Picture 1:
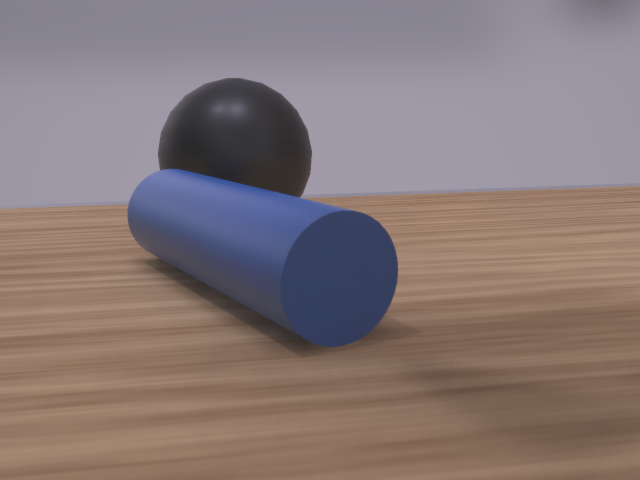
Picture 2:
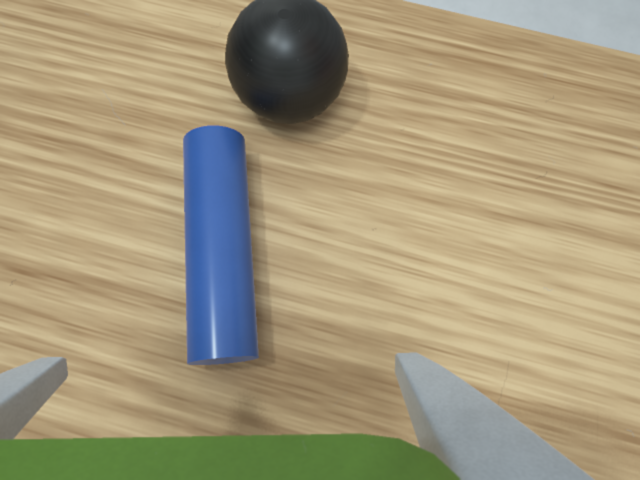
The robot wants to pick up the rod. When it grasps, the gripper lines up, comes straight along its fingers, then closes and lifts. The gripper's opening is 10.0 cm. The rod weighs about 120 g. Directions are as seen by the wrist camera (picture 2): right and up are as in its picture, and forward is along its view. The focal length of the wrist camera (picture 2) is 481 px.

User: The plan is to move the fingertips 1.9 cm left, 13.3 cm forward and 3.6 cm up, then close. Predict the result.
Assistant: It's held firmly, and lifts cleanly.

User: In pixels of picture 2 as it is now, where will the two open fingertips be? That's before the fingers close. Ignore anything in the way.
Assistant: (155, 244) and (327, 243)

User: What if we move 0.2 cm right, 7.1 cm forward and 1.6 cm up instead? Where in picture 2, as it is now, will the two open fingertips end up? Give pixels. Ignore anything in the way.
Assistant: (154, 290) and (374, 288)

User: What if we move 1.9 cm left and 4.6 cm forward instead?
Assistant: (79, 336) and (329, 334)

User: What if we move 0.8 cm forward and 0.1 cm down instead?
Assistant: (80, 364) and (391, 360)

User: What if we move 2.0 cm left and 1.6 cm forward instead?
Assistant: (33, 354) and (329, 350)

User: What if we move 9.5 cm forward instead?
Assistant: (166, 317) and (365, 315)

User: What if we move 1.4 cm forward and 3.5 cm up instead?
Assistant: (89, 252) and (388, 250)

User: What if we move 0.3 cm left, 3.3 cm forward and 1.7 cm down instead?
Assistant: (106, 389) and (374, 385)
